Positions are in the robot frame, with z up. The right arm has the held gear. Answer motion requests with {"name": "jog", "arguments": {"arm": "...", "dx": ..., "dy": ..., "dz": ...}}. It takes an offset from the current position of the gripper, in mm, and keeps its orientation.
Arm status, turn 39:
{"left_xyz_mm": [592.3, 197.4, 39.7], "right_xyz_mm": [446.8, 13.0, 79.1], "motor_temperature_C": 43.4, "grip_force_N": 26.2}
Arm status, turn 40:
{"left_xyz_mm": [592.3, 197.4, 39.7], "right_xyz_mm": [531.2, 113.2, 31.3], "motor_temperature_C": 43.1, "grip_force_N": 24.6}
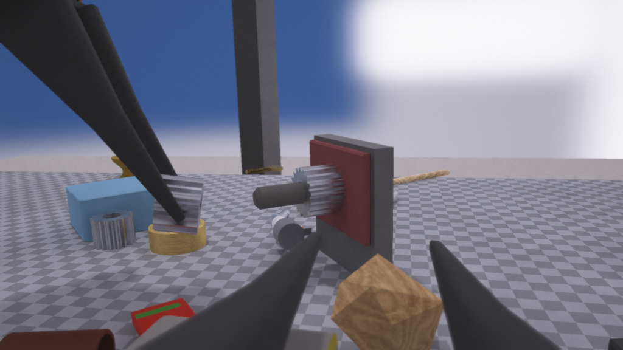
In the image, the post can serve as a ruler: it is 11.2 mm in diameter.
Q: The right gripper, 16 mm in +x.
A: {"name": "jog", "arguments": {"arm": "right", "dx": 16.0, "dy": 0.0, "dz": 0.0}}

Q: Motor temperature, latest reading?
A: 43.1 C
